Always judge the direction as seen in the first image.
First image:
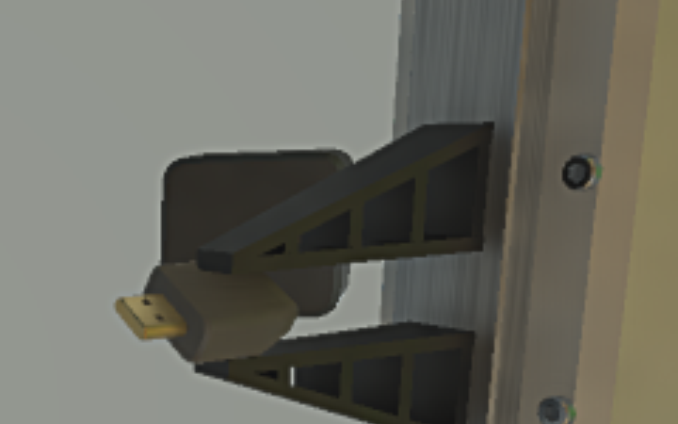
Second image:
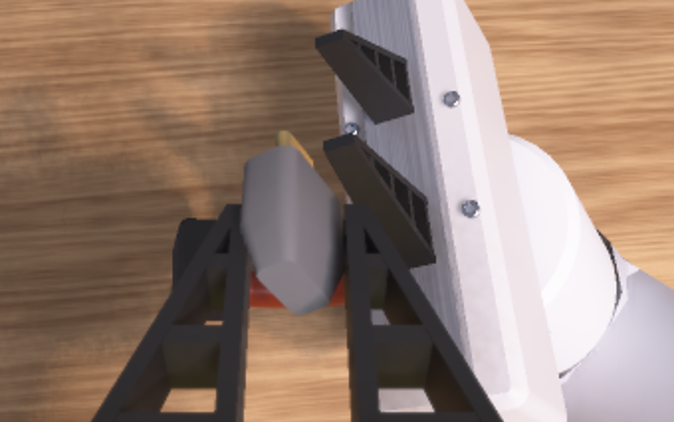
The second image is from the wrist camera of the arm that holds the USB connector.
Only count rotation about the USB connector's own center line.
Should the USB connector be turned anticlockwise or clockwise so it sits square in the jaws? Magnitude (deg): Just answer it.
30° anticlockwise
